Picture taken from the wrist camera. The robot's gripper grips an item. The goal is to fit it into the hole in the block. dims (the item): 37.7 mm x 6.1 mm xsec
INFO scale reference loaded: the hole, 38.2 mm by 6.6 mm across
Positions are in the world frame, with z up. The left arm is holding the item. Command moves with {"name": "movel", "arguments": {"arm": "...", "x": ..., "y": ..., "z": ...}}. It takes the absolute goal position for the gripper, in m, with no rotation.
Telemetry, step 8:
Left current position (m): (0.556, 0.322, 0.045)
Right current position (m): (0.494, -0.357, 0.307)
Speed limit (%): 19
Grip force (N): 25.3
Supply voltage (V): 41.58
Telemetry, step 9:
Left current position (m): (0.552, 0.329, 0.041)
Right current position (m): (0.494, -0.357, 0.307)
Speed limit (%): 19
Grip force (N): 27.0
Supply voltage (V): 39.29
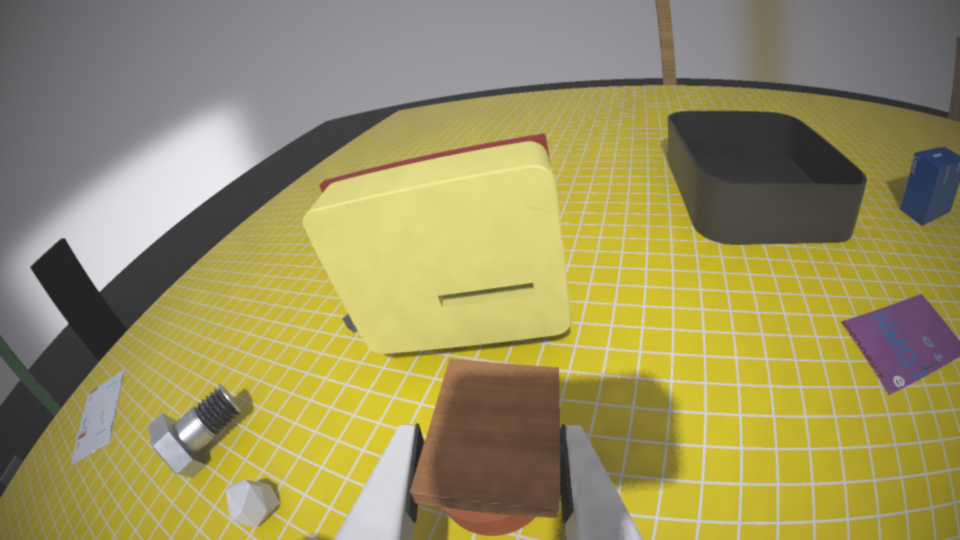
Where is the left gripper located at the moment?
(0.552, 0.329, 0.041)
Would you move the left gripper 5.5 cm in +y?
{"name": "movel", "arguments": {"arm": "left", "x": 0.552, "y": 0.384, "z": 0.041}}
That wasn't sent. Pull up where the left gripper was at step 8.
(0.556, 0.322, 0.045)
